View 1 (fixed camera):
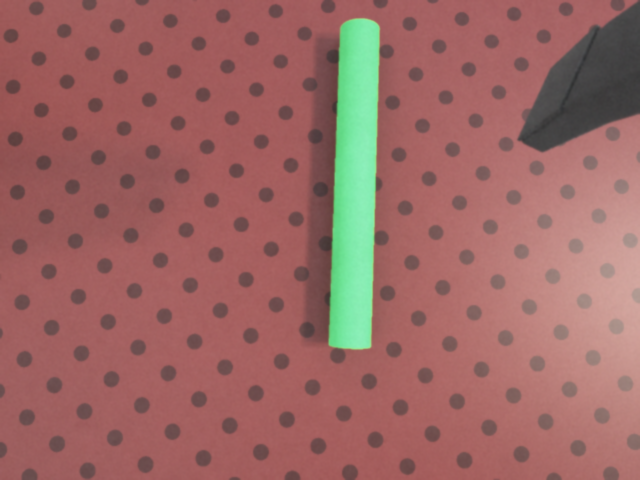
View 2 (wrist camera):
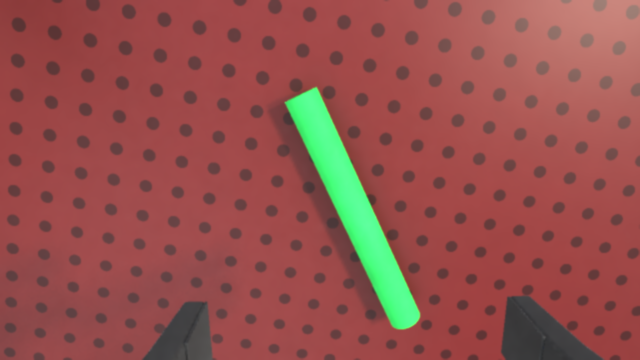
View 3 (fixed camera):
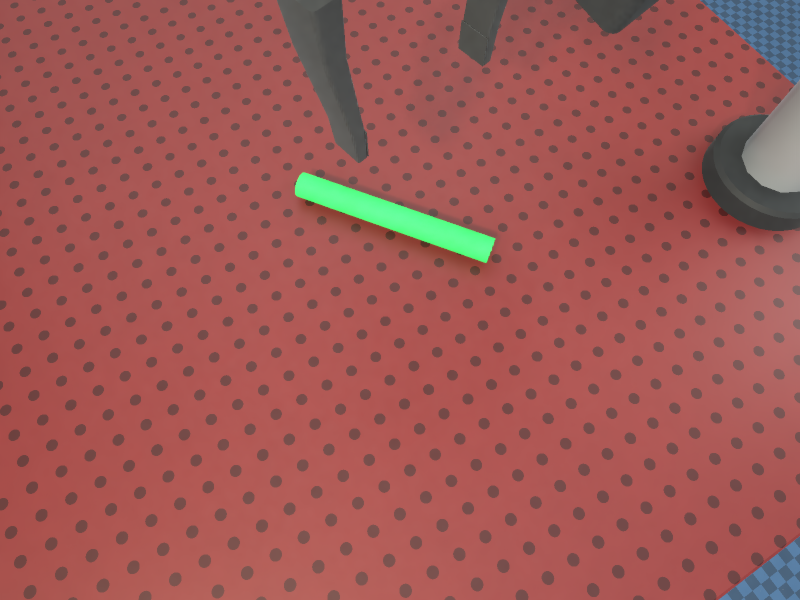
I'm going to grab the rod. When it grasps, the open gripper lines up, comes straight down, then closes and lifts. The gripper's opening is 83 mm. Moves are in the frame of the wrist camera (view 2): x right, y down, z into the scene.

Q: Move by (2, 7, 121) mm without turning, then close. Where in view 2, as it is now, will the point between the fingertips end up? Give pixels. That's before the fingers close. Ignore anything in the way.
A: (342, 264)

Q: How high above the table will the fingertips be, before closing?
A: 7 mm

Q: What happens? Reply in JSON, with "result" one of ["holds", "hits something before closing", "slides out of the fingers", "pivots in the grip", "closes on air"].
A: {"result": "holds"}

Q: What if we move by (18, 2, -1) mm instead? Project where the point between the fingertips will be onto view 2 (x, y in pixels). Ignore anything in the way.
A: (419, 334)

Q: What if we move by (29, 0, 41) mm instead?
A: (422, 288)
